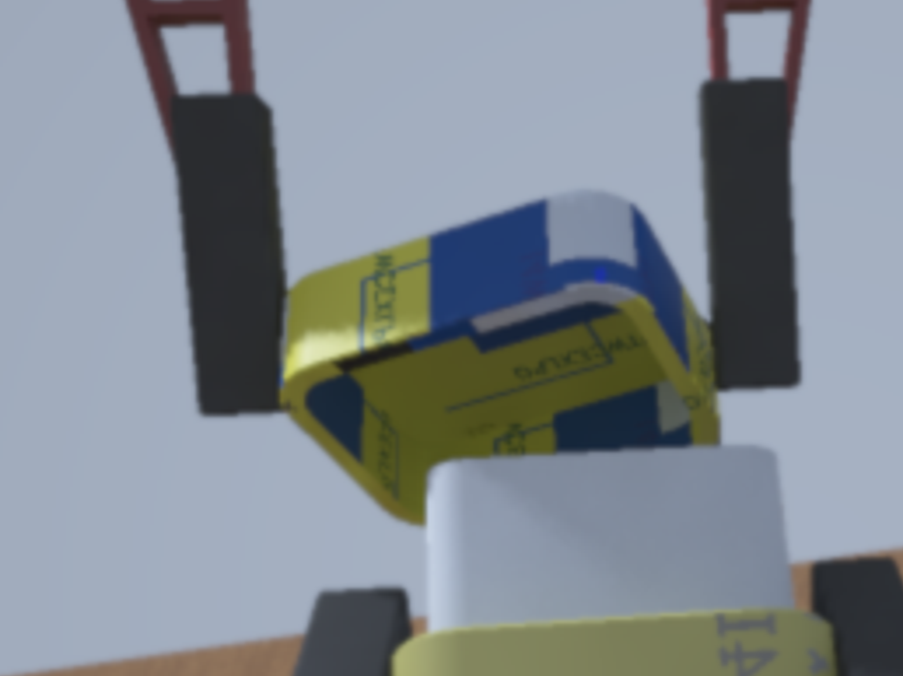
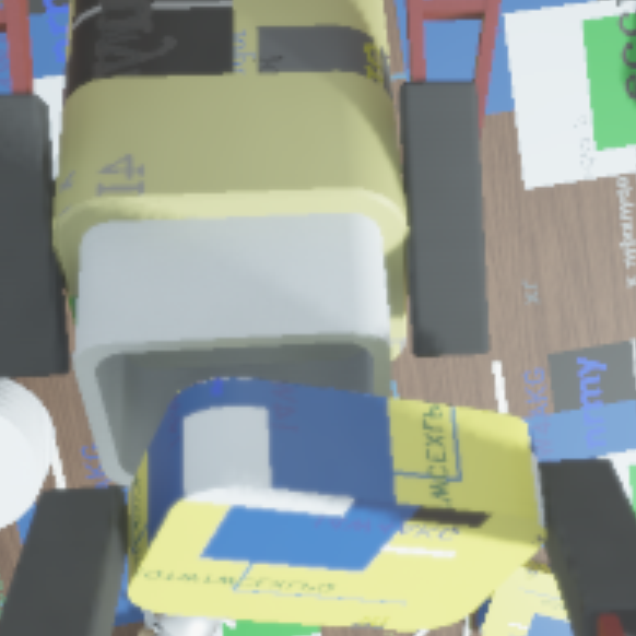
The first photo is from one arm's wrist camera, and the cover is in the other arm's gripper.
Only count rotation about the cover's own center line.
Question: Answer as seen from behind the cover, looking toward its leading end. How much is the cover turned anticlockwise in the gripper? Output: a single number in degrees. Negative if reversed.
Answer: -21
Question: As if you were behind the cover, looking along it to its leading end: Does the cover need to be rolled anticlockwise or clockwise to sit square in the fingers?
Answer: anticlockwise
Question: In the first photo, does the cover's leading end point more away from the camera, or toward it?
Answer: toward
